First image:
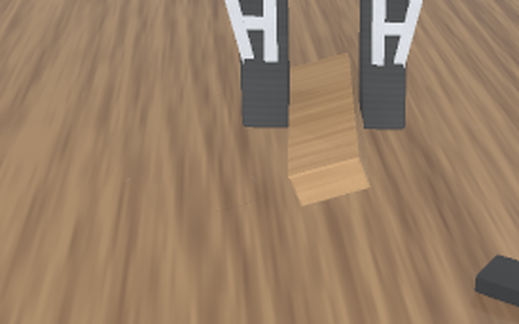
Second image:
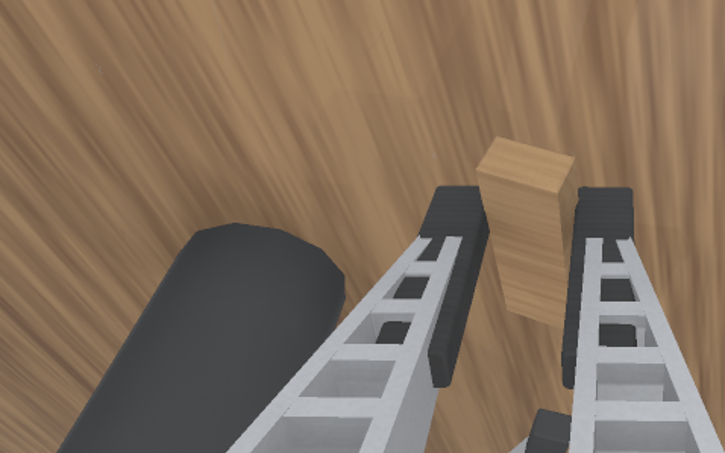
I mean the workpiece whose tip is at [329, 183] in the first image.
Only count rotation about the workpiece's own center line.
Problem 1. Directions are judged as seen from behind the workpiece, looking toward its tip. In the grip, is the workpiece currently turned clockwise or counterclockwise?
Clockwise
